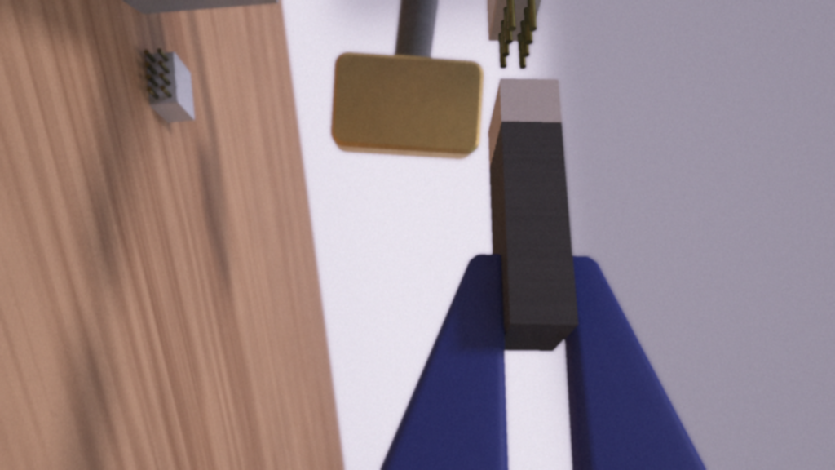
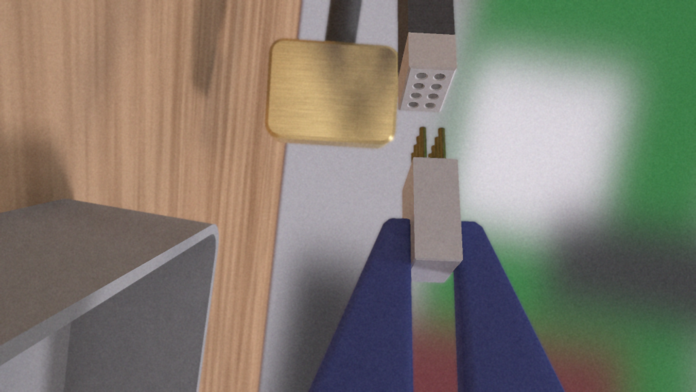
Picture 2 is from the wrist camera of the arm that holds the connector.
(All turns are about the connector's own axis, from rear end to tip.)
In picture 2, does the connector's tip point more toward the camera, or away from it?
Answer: away
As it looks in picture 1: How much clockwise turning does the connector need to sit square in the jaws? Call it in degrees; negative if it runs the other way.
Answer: 0
